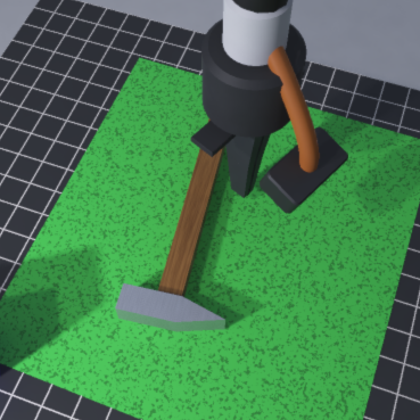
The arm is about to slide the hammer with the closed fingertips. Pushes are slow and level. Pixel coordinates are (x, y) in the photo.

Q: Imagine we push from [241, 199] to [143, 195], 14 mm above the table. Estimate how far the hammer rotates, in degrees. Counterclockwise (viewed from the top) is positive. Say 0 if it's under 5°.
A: 35
